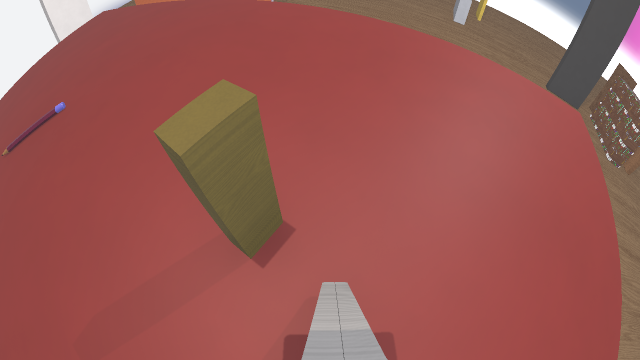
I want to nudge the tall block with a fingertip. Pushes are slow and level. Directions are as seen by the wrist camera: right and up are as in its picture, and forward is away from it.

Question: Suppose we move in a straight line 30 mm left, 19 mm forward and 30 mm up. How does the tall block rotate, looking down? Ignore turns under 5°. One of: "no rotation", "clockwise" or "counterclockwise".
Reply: counterclockwise

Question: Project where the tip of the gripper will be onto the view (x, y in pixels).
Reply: (274, 216)

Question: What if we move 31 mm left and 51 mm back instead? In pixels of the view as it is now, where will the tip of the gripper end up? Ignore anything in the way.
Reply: (235, 348)
